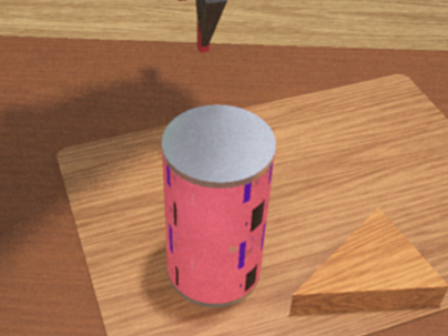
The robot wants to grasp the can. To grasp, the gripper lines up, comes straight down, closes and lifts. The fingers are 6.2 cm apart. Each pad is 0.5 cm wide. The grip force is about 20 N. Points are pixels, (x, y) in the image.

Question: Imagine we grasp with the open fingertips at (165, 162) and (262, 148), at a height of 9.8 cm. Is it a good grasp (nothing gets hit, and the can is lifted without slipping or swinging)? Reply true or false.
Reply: false
